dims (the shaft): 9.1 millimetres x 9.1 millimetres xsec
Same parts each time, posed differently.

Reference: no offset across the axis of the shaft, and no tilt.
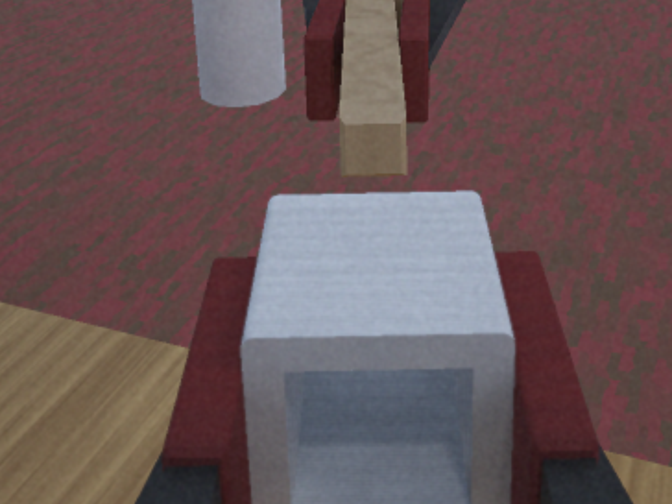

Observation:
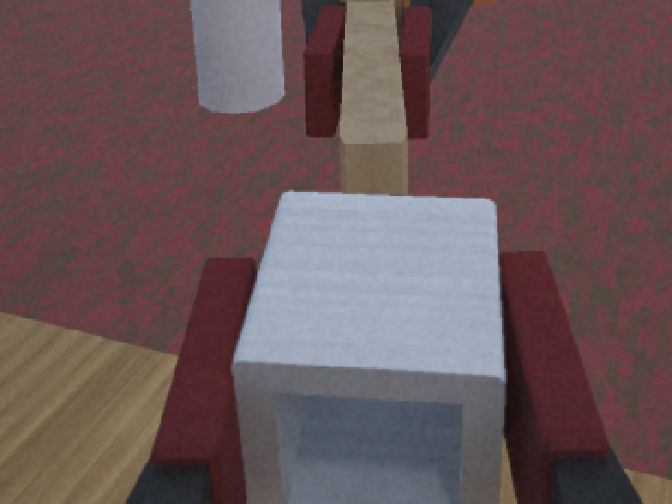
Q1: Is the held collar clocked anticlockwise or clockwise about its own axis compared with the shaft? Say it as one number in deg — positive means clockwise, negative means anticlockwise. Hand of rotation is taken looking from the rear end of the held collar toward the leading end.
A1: 0

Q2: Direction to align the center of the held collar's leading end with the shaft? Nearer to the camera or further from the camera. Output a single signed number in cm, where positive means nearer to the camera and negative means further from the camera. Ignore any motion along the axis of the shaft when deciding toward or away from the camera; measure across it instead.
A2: -0.22

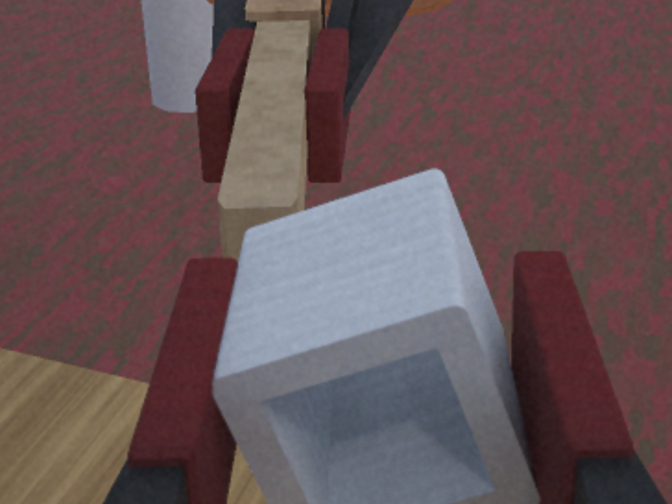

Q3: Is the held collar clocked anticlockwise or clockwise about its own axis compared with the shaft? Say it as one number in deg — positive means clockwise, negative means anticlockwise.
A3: -19

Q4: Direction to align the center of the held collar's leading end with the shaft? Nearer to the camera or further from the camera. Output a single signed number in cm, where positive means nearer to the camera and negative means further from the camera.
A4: -0.08
